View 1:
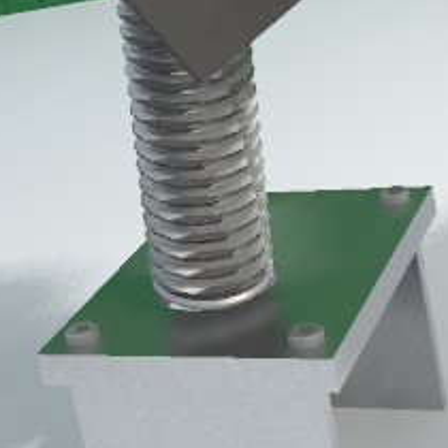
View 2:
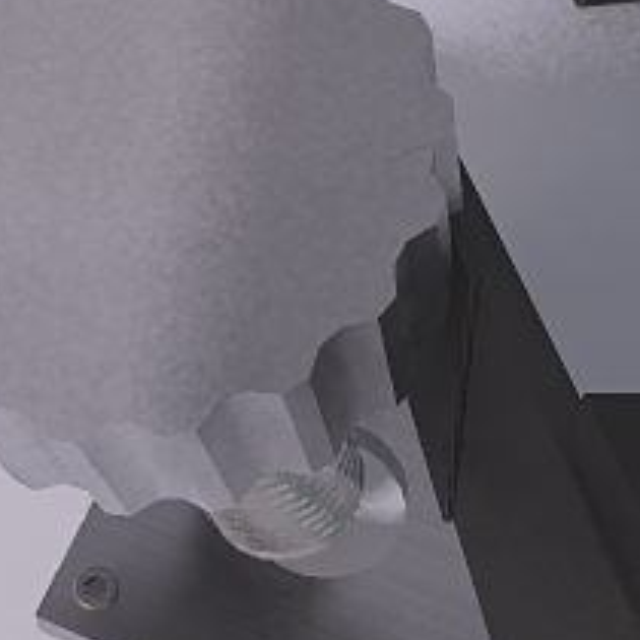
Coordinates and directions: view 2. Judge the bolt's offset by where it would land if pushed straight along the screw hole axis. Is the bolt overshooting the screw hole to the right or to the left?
left

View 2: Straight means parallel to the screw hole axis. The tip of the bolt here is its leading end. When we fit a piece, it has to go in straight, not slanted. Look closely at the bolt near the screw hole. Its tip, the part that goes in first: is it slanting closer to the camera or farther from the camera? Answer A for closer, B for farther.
B

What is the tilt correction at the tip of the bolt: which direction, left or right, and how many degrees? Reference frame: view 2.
Left, 9°

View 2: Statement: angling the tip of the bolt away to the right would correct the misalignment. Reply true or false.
false
